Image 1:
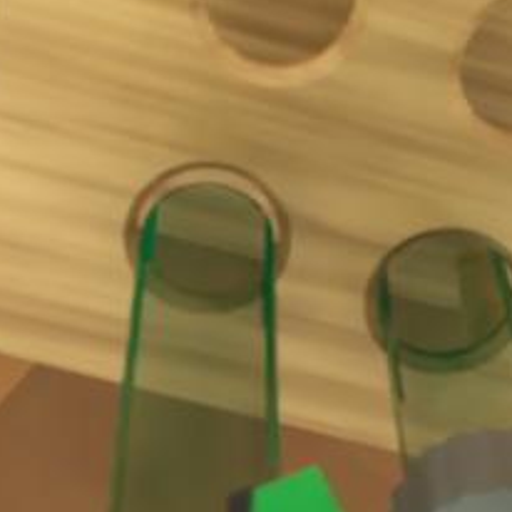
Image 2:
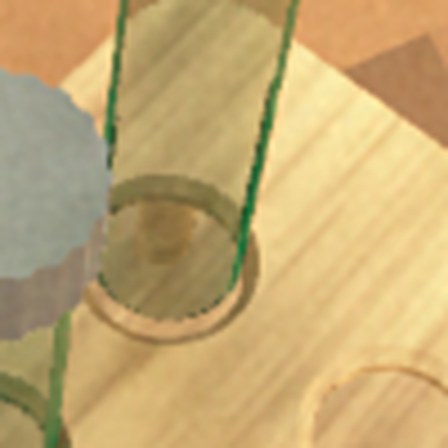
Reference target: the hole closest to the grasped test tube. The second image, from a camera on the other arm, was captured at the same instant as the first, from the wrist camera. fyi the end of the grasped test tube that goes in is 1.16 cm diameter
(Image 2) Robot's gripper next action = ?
It's lined up and straight, so push it straight in.
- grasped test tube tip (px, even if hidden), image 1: x=207, y=240
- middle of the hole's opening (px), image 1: x=207, y=239
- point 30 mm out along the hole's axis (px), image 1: x=201, y=421
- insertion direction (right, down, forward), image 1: [0.00, -0.57, 0.82]
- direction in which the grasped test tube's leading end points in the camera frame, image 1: [0.00, -0.57, 0.82]
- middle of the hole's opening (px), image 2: x=165, y=257
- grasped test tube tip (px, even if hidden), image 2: x=165, y=256
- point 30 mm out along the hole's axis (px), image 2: x=201, y=41
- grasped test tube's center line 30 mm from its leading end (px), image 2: x=203, y=36
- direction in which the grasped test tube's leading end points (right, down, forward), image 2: [-0.09, 0.61, 0.78]
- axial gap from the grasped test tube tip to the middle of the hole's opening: 0 mm
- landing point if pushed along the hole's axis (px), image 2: x=165, y=257
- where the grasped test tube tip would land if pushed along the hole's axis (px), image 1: x=207, y=239
